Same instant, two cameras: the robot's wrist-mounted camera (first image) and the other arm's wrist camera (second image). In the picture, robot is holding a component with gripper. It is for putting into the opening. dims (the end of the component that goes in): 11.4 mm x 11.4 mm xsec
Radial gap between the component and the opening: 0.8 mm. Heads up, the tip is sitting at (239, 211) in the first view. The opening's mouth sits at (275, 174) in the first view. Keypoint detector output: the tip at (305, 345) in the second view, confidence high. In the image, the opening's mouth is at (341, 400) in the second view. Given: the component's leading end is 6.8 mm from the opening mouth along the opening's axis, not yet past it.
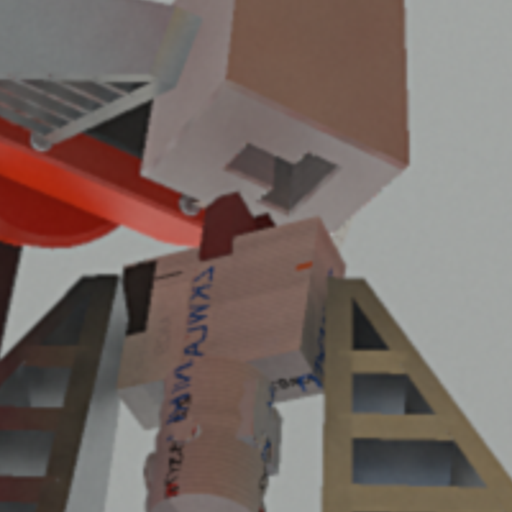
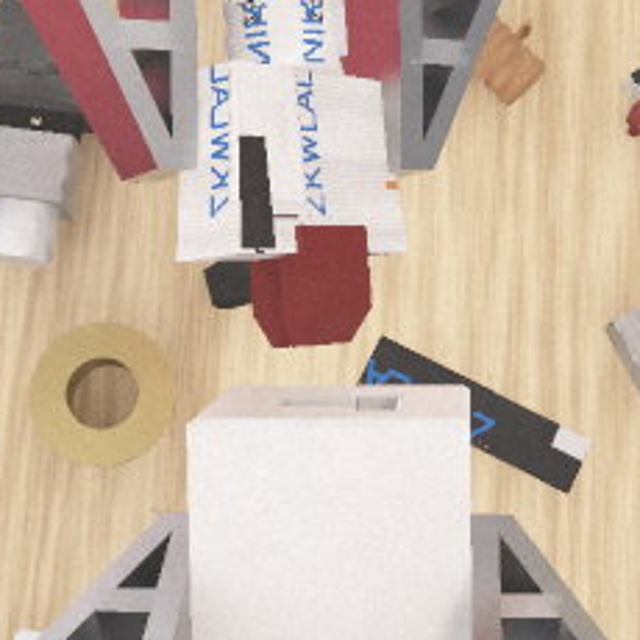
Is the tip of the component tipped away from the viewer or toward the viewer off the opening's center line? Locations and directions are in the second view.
toward

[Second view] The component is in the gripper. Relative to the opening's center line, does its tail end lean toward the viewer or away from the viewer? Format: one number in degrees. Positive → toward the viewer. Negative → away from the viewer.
-6

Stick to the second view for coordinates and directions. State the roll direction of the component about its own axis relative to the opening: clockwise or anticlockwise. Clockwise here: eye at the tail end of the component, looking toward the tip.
clockwise

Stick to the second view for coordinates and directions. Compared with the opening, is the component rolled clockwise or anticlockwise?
clockwise

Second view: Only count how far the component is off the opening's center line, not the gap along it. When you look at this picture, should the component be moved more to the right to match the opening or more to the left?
right

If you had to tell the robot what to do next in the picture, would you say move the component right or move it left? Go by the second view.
I'd say move it right.
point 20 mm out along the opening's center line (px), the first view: (267, 289)
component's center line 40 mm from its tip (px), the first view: (211, 455)
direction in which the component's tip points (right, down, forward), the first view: [0.08, -0.61, 0.79]
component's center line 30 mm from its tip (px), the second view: (286, 86)
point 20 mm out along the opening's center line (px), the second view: (338, 229)
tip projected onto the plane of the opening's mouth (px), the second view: (306, 404)
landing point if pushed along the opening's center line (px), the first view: (243, 174)
